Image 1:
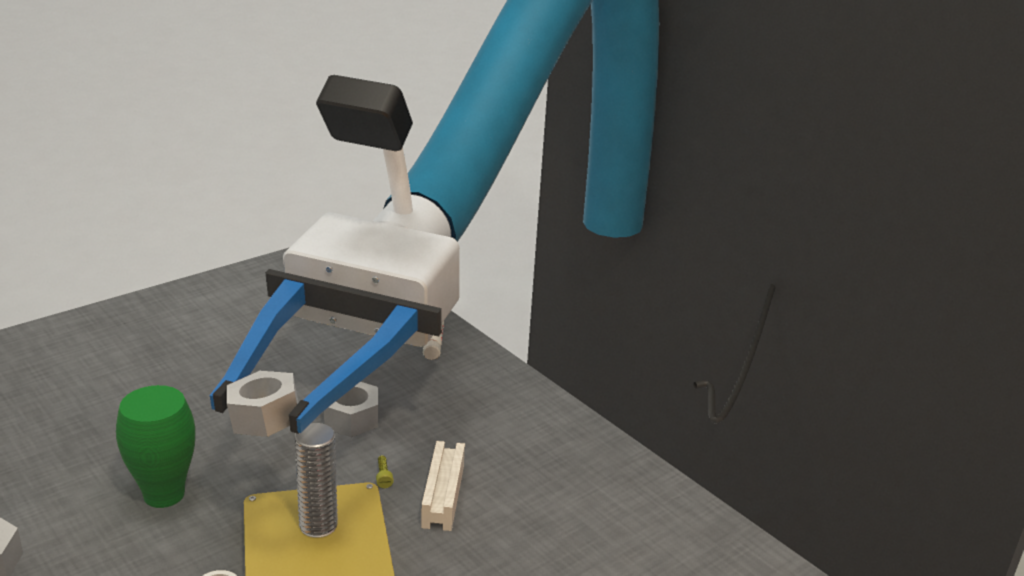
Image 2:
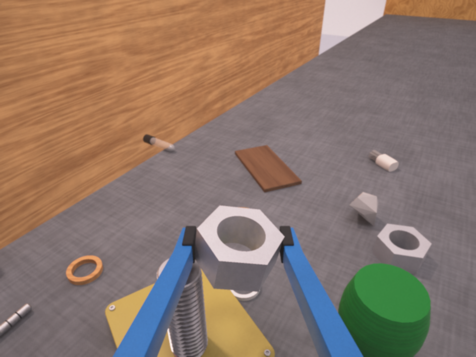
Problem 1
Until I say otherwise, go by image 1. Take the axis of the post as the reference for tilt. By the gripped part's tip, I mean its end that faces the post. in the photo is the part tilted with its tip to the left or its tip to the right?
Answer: right
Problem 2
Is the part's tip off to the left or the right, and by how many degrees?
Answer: The right, 7°
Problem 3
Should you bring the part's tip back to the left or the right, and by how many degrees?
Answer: The left, 7°
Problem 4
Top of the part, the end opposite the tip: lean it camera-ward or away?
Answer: Camera-ward
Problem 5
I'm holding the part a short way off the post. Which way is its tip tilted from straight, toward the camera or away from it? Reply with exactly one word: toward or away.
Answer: toward
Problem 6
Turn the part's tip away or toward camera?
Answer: away
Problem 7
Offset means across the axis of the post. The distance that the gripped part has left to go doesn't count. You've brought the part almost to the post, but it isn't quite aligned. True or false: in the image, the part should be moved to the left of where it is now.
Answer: False
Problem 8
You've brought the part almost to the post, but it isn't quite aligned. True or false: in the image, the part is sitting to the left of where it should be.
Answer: True
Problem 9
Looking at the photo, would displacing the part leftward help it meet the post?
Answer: No
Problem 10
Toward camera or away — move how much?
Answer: 13 mm toward the camera.
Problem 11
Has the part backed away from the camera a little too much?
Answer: Yes
